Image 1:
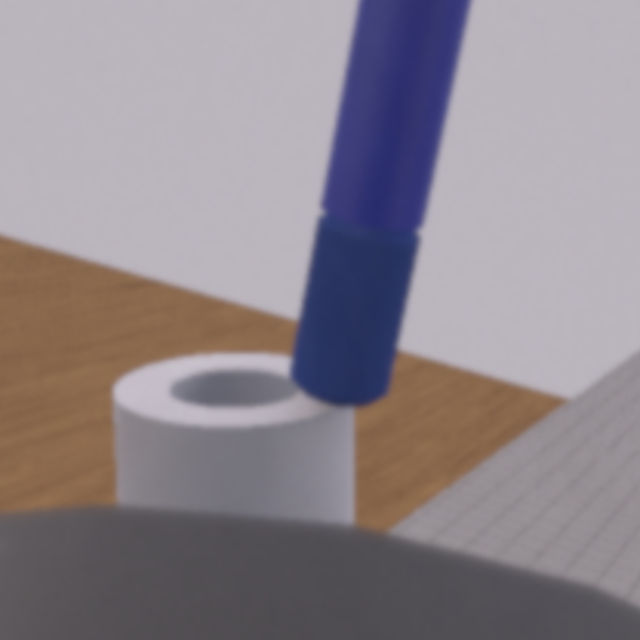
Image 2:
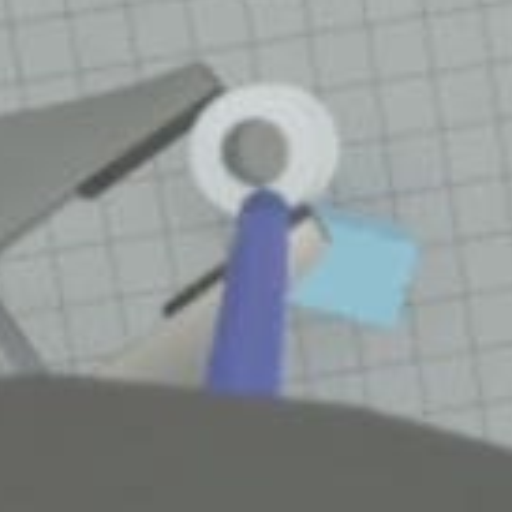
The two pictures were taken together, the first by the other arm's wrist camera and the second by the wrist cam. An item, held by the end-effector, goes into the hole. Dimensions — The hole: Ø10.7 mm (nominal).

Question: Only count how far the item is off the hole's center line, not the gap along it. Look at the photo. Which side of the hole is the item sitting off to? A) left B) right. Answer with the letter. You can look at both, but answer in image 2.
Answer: B
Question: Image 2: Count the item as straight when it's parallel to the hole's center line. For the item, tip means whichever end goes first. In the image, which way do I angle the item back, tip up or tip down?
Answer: Tip down
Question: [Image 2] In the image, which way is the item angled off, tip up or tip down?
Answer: Tip up
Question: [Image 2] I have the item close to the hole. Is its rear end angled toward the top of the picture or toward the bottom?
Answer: Bottom
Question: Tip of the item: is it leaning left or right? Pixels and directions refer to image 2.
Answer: Left.
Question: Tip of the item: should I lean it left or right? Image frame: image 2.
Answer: Right.
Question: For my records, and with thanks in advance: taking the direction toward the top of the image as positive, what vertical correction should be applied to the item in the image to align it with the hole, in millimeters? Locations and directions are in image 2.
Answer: +9 mm
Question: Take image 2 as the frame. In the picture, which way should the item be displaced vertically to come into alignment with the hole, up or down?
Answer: Up
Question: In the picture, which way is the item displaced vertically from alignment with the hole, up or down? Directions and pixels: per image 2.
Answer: Down
